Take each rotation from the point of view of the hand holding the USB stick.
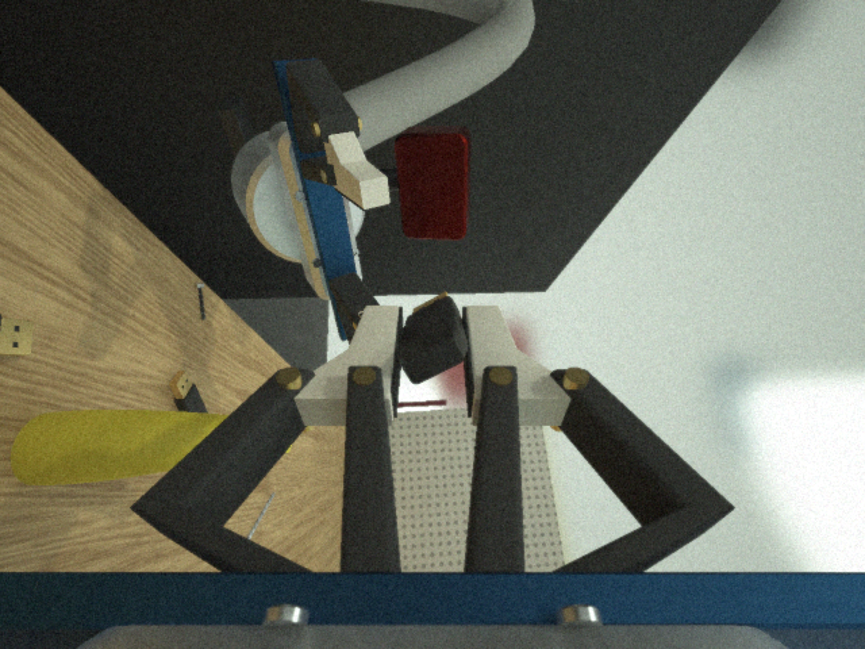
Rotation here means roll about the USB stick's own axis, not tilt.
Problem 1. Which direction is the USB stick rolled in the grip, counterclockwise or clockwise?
Counterclockwise
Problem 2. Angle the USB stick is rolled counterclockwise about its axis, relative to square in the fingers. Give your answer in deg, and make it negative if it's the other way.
+29
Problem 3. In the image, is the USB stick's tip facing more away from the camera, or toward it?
Away
